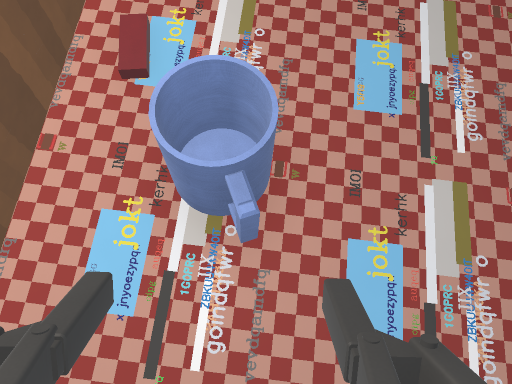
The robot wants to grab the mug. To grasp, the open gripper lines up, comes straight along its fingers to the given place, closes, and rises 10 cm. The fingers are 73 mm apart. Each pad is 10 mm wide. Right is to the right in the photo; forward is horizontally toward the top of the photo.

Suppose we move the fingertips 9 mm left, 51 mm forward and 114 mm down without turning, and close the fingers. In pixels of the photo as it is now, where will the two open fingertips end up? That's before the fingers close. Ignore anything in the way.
(160, 233) and (274, 236)

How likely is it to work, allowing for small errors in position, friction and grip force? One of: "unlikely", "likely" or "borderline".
borderline
